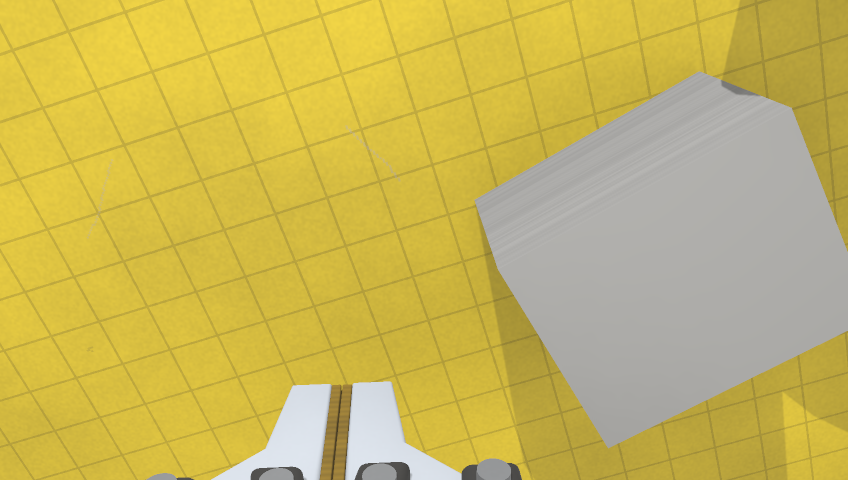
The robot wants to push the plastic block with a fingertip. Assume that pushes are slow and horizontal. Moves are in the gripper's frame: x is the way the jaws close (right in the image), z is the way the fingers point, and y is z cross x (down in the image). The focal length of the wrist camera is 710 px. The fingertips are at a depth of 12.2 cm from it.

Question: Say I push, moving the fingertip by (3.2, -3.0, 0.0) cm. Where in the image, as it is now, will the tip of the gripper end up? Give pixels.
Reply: (540, 259)

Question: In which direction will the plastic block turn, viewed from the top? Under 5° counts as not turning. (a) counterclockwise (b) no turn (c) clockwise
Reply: c

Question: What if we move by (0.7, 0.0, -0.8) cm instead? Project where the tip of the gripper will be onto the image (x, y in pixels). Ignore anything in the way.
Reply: (385, 457)

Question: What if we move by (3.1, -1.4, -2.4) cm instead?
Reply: (563, 445)
